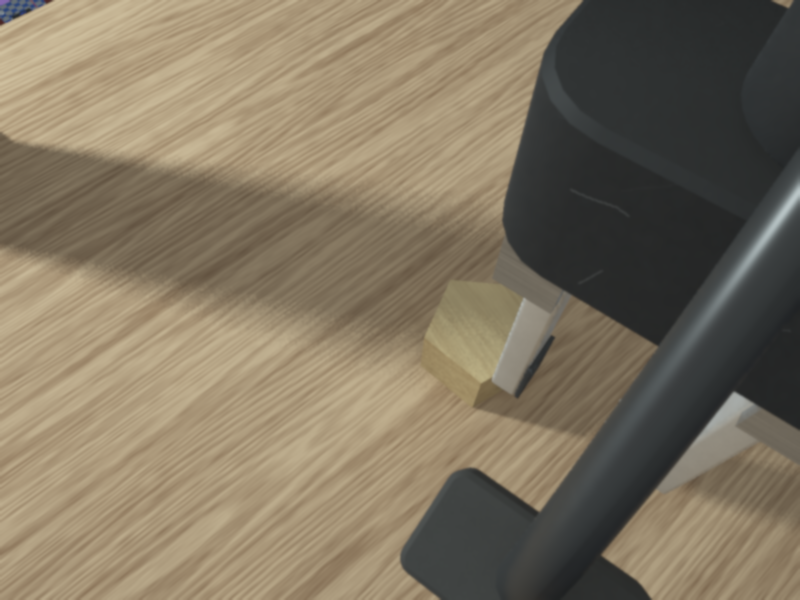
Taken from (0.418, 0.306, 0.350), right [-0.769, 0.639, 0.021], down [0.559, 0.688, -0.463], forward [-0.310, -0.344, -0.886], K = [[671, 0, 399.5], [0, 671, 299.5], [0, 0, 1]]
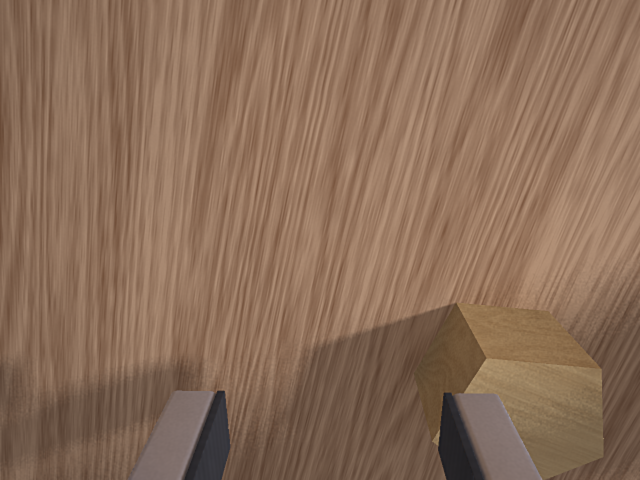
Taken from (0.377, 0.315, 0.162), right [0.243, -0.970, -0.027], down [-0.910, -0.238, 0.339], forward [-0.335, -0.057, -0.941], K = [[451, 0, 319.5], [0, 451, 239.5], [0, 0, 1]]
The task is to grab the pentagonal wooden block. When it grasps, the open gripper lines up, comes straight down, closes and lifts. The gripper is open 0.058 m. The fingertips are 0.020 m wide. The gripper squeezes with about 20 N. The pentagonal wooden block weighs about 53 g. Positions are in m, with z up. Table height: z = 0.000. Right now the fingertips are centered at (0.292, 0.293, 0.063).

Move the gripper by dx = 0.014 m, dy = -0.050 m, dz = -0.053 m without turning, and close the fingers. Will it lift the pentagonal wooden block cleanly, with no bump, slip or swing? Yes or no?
No
